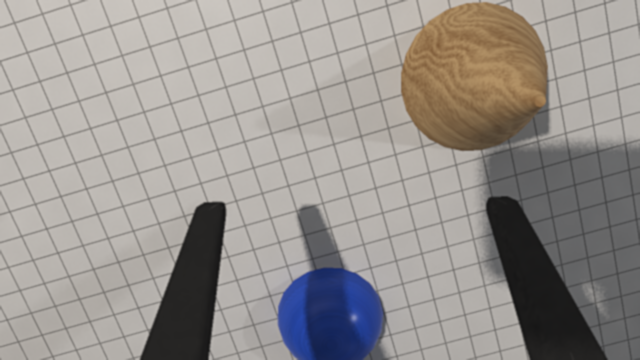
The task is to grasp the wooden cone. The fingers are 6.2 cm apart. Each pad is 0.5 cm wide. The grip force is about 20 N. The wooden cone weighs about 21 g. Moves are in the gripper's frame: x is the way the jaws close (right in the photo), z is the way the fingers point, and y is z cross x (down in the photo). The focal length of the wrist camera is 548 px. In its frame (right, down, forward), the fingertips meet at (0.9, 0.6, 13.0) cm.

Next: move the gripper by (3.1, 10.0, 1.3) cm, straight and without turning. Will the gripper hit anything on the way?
Yes

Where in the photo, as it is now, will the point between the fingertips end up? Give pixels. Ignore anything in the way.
(423, 351)

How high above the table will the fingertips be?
-0.4 cm
